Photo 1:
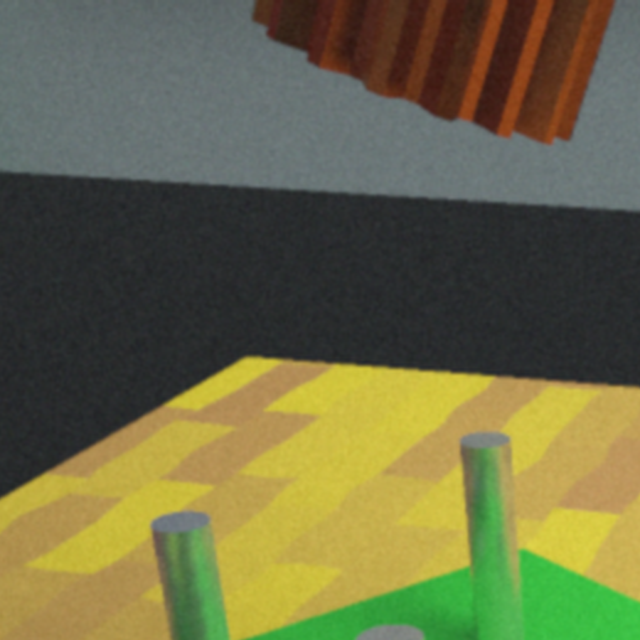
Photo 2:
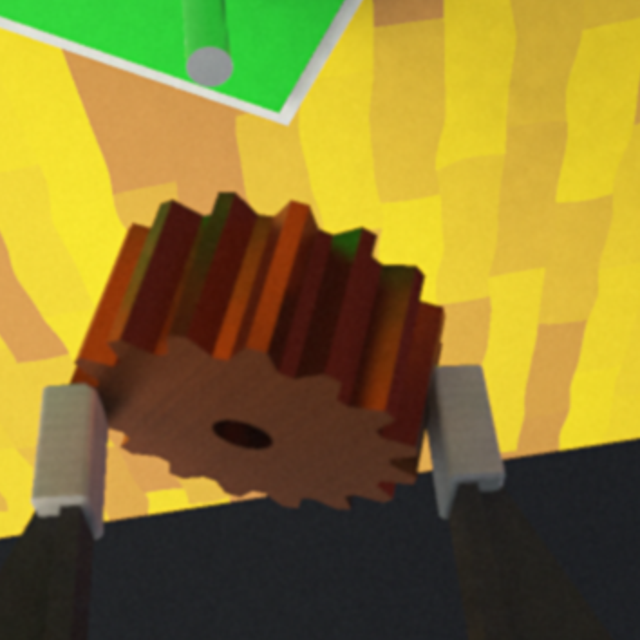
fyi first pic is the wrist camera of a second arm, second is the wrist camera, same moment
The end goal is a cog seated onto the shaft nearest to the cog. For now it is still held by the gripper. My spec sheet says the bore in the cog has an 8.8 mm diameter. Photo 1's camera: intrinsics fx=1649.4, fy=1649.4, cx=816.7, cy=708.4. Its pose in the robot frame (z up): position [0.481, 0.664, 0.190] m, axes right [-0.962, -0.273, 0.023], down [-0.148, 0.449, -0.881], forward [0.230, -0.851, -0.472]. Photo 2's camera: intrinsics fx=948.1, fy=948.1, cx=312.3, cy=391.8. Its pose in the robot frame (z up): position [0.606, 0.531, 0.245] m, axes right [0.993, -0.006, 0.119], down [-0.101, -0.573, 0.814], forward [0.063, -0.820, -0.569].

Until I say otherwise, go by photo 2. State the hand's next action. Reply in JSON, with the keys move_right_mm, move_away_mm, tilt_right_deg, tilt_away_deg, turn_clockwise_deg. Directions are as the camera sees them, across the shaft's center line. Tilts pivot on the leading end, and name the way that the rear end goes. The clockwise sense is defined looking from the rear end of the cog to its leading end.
{"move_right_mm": -7.2, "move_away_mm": -0.8, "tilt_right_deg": 20, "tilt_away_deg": -7, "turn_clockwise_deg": 0}
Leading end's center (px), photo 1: [416, 76]
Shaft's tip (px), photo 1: [485, 439]
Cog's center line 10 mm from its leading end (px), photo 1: [435, 10]
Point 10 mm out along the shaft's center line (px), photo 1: [480, 381]
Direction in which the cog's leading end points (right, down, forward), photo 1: [-0.38, 0.83, 0.42]
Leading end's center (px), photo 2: [280, 304]
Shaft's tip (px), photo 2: [209, 67]
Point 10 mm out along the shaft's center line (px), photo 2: [213, 102]
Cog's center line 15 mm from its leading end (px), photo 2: [255, 391]
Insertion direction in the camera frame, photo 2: [-0.12, -0.81, 0.57]
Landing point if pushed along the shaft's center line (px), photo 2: [249, 67]
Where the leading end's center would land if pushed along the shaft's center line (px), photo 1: [447, 433]
